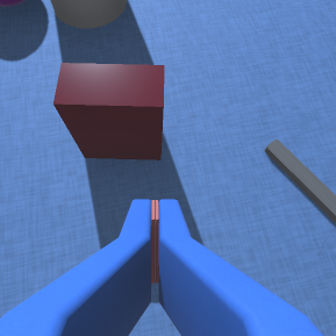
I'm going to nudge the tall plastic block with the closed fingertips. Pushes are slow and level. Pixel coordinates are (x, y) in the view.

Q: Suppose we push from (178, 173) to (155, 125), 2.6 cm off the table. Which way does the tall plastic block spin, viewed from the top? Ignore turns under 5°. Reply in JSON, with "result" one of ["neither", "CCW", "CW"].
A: {"result": "CCW"}

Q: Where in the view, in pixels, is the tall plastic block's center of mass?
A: (118, 118)

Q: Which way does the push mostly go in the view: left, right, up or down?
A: up
